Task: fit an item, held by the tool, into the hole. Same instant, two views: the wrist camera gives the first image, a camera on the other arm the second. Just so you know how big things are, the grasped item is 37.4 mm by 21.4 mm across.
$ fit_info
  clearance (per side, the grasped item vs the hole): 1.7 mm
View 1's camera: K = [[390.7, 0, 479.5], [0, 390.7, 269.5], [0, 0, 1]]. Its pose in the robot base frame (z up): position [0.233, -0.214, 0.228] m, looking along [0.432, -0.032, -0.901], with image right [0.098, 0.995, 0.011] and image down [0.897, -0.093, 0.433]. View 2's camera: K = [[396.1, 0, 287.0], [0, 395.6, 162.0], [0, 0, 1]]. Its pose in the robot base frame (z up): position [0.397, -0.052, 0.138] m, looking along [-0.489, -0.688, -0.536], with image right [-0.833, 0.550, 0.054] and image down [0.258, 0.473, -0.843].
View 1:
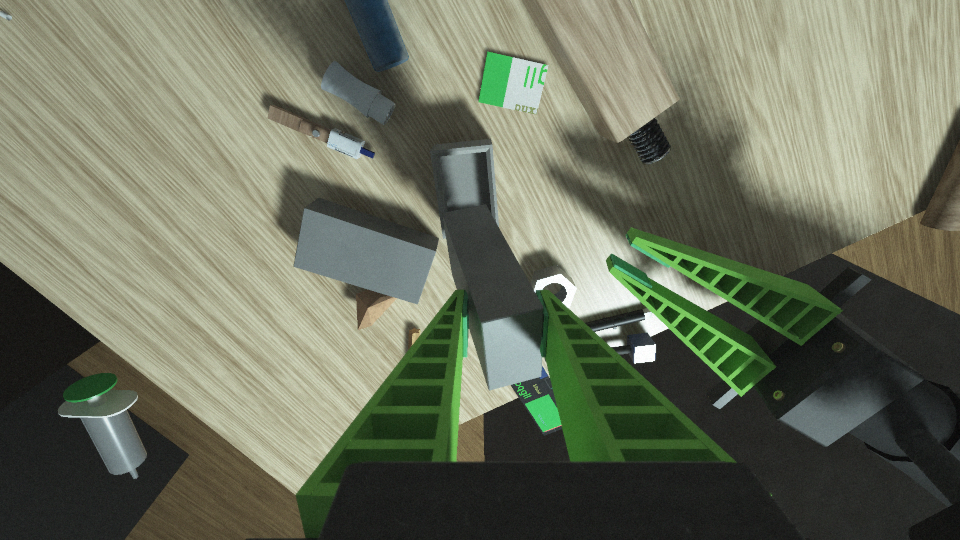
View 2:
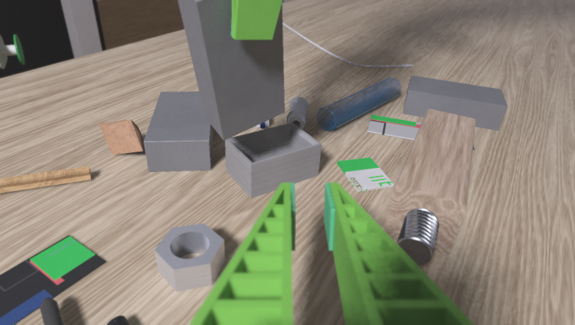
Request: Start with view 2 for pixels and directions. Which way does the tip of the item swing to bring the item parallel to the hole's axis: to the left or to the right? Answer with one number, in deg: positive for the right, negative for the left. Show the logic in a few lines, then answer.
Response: Tip at (245, 115)
50 mm back along its center line: (234, 32)
If it were straight, that would be at (244, 19)
The difference has a component of 8.7 px to the left
At about 2.18 px/mm, that's 8.7 / 2.18 = 4.0 mm
Its back end leans asin(4.0 / 50) = 5° that way, so its tip points to the right
So: -5
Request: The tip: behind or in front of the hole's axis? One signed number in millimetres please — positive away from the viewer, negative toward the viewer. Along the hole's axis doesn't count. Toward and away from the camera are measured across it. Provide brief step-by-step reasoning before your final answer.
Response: View 2: tip at (245, 115), hole at (273, 141)
View 1: tip at (467, 240), hole at (466, 194)
Let g be the gap along the axis, d the offset away from view 2's camera, and s the offset to the right in view 2
s ≈ -16.3 mm
In view 2 it looks 13.6 mm out along the axis: 0.87 g + 0.49 d + 0.02 s = 13.6
In view 1 it looks 2.6 mm across the axis (right is positive): -0.94 d + 0.34 s = 2.6
Solving: g = 20.9 mm, d = -8.7 mm
So: -8.7
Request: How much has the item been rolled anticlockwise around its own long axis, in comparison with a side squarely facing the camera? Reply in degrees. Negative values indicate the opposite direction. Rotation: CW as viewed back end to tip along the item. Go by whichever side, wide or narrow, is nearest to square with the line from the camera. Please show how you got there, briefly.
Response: Across its tip, its midline runs from (214, 129) to (274, 102)
Square to the camera, that would run from (210, 119) to (279, 111)
So it's rolled about 25° anticlockwise
So: 25
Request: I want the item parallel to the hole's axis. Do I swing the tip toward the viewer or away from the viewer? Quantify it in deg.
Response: 17 degrees toward
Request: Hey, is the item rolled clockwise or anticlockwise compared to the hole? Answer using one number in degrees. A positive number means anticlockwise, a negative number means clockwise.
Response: 1
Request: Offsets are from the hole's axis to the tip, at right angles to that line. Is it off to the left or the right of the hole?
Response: left
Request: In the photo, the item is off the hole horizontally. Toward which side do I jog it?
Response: The right side
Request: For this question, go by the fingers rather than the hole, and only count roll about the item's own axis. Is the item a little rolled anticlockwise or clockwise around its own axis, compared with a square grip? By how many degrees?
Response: 5 degrees anticlockwise
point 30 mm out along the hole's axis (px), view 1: (465, 210)
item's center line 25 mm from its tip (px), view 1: (480, 270)
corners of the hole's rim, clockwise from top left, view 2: (233, 140), (290, 125), (313, 142), (253, 160)
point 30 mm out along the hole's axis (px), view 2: (275, 94)
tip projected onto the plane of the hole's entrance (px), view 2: (245, 148)
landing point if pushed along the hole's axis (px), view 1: (468, 227)
